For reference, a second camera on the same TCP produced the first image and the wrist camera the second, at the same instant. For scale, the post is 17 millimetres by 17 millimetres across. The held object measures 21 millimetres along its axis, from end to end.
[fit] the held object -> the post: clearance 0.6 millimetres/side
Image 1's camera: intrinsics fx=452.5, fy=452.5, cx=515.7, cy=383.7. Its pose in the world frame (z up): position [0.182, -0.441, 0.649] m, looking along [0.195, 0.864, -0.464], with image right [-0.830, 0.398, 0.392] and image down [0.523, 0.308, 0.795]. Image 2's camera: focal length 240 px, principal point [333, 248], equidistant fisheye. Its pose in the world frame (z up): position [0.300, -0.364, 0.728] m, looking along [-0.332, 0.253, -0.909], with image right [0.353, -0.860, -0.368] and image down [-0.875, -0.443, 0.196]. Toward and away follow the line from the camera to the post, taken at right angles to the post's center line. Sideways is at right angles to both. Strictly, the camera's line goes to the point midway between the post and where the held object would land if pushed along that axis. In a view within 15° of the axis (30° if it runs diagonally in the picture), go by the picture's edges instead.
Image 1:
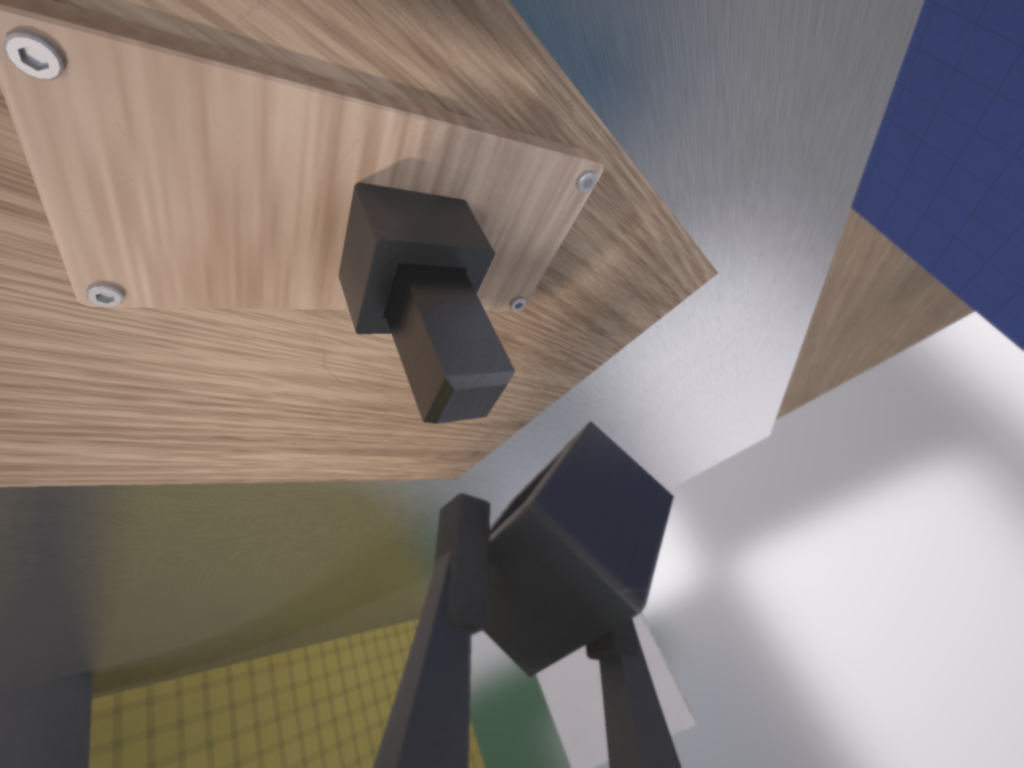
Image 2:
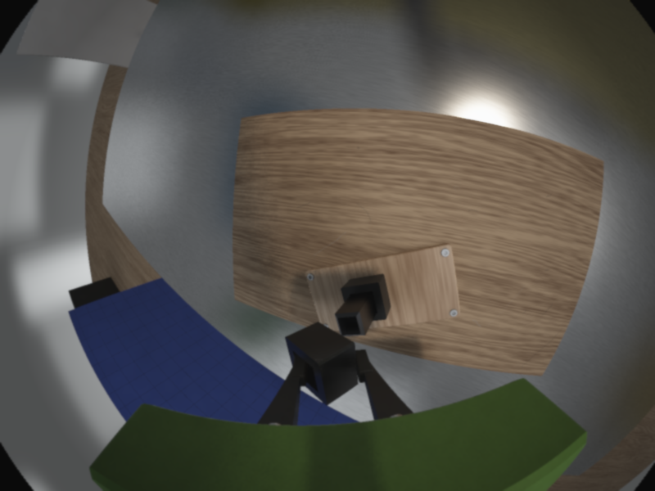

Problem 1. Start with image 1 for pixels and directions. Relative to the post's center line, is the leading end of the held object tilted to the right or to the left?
Left
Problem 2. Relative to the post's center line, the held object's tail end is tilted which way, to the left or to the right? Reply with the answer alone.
Right
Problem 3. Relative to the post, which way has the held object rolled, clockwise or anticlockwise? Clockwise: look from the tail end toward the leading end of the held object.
Clockwise
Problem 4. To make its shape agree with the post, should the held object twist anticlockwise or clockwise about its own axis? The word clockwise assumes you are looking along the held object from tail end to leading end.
Anticlockwise
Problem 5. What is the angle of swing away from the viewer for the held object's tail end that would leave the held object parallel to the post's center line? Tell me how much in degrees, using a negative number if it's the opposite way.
-18.4
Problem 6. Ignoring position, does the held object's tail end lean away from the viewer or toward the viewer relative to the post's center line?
Away
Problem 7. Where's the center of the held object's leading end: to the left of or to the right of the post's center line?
Right
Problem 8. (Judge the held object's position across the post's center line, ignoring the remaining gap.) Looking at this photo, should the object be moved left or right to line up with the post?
It should be moved left.
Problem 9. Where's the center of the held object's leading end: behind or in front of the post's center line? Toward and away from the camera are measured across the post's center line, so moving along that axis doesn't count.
In front
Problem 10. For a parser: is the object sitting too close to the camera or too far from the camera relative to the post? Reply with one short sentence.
It is too close to the camera.
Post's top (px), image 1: [471, 404]
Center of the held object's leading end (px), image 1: [519, 499]
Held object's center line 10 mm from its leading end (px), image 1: [558, 537]
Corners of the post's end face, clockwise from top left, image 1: [454, 389], [507, 384], [486, 417], [436, 424]
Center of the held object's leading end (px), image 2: [337, 353]
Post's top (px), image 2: [348, 326]
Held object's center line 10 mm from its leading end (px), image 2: [323, 361]
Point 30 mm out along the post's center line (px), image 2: [330, 352]
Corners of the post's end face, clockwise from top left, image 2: [336, 317], [356, 316], [360, 334], [342, 335]
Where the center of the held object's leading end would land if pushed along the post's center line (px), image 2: [351, 331]
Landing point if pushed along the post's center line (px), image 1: [474, 394]
